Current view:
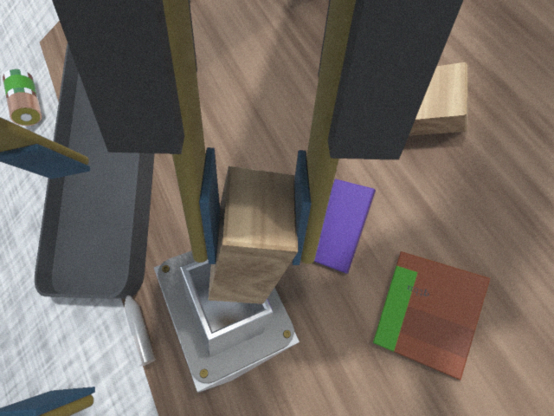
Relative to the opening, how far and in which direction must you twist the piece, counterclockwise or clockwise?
Twist it 26° counterclockwise.

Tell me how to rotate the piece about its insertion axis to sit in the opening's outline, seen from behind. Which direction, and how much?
Counterclockwise, 26 degrees

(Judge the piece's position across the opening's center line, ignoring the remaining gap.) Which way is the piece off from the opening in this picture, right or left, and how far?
Right, 4 mm

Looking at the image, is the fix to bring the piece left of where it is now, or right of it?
The fix is to bring it left.

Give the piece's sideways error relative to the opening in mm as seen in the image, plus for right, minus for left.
+4 mm

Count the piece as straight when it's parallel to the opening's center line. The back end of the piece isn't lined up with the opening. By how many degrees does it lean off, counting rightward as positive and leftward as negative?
+5°

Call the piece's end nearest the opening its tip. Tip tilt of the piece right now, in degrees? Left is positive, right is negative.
+5°

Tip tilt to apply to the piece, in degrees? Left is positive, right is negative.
-5°
